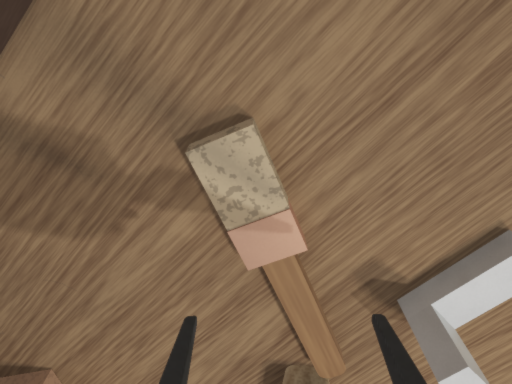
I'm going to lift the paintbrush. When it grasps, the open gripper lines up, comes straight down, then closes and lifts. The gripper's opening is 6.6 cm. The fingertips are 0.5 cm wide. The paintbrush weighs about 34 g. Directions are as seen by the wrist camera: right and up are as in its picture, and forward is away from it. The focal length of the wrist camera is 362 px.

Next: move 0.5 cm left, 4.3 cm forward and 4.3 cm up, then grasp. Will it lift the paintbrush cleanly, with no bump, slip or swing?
Yes.

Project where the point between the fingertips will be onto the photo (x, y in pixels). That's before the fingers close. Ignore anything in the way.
[267, 202]
